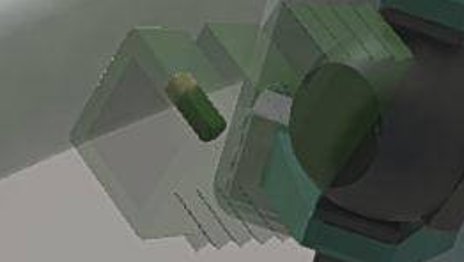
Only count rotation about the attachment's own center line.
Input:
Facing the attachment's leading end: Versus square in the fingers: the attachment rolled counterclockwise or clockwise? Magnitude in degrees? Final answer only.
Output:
clockwise, 21°
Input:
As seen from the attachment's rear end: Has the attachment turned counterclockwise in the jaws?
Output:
yes
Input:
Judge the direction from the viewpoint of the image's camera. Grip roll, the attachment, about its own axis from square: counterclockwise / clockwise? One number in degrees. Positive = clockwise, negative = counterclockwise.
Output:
+21
